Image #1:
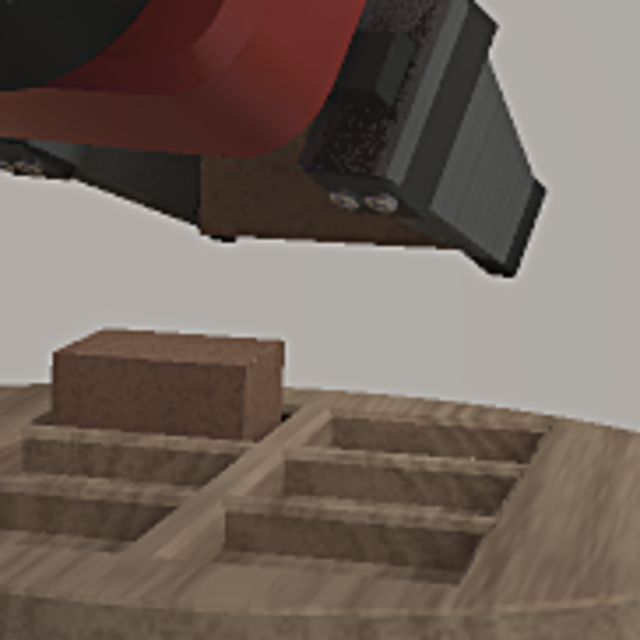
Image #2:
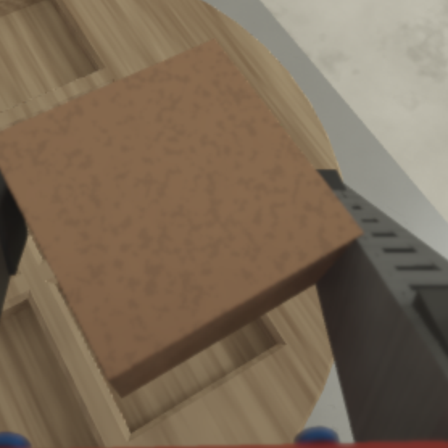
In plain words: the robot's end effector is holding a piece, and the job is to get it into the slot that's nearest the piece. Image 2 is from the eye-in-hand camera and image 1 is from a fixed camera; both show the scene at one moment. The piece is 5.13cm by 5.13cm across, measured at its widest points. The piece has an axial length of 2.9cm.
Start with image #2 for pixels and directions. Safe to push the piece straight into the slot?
Yes. It's lined up and straight, so push it straight in.
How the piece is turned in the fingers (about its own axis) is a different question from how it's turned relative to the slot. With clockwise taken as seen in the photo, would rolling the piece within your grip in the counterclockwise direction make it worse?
Yes
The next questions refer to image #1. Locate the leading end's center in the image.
(348, 231)
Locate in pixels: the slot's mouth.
(330, 539)
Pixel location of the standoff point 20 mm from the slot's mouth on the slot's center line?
(335, 445)
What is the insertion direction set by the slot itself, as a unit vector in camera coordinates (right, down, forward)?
[-0.03, 0.99, 0.14]
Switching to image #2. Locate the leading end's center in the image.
(168, 242)
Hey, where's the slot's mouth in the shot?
(164, 312)
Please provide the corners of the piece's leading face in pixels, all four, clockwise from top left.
(22, 205), (204, 119), (319, 281), (121, 398)
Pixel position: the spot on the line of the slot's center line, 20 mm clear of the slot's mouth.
(164, 296)
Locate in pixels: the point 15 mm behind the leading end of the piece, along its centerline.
(168, 216)
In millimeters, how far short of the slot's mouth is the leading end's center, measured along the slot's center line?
64.6 mm
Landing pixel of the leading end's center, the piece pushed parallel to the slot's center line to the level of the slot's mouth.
(166, 311)
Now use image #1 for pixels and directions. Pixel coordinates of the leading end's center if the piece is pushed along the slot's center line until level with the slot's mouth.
(334, 539)
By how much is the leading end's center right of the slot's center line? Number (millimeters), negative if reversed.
0.8
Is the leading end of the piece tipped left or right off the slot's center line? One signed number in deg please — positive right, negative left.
0
